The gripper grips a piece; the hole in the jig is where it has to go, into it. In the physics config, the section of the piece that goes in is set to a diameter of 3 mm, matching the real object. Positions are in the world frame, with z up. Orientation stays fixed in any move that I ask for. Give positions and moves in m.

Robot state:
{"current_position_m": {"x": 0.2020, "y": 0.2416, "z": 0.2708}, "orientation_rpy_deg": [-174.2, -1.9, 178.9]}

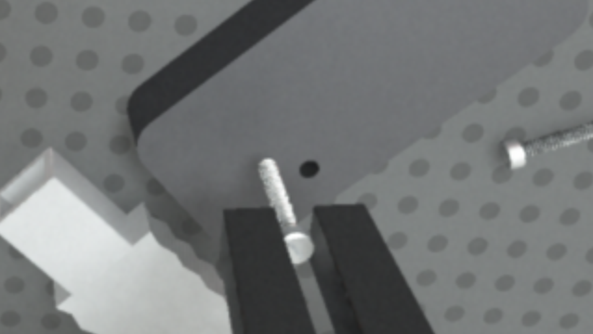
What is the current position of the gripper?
{"x": 0.2020, "y": 0.2416, "z": 0.2708}
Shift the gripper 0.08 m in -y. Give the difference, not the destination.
{"x": 0.0000, "y": -0.0800, "z": 0.0000}
